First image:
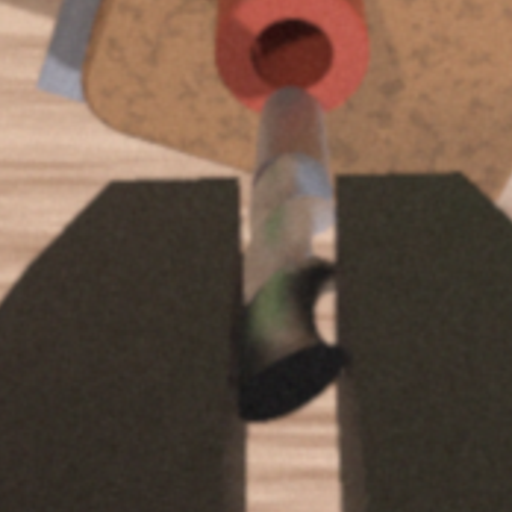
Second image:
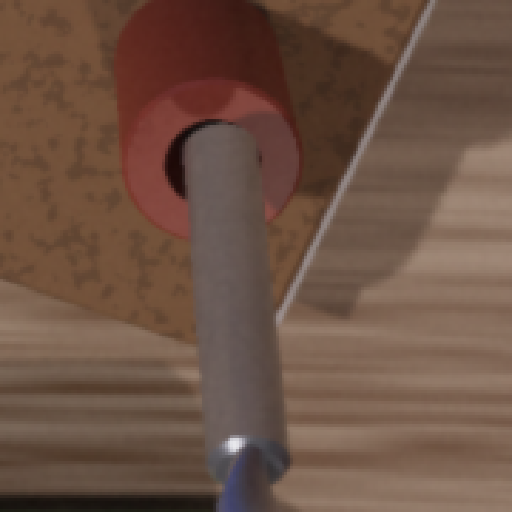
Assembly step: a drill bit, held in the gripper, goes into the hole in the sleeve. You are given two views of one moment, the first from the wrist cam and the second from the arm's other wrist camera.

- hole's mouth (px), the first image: (292, 55)
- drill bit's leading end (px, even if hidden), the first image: (291, 117)
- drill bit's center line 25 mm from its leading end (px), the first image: (291, 177)
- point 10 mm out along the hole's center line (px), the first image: (293, 110)
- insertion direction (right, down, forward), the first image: [-0.04, -0.46, 0.88]
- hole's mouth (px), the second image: (212, 163)
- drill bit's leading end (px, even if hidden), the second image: (220, 145)
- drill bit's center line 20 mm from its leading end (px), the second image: (238, 349)
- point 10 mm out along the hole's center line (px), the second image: (221, 221)
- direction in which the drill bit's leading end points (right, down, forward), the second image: [-0.01, -0.65, 0.76]
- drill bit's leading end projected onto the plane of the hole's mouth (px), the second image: (215, 119)
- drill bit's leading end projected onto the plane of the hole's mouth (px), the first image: (291, 91)
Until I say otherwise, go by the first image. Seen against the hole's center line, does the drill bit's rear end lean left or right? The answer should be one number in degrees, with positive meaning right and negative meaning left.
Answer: 0
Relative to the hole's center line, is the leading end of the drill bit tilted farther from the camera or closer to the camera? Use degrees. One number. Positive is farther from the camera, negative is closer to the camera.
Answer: 20
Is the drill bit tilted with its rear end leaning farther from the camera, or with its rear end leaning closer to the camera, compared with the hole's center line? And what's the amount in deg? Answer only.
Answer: 20° closer
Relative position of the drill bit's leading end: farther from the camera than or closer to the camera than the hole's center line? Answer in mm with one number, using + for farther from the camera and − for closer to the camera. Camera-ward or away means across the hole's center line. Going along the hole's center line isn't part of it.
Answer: 3.8
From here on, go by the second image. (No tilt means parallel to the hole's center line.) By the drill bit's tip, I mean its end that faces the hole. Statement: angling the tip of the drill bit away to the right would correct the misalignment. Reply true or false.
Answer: false
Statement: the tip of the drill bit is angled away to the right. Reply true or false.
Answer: true
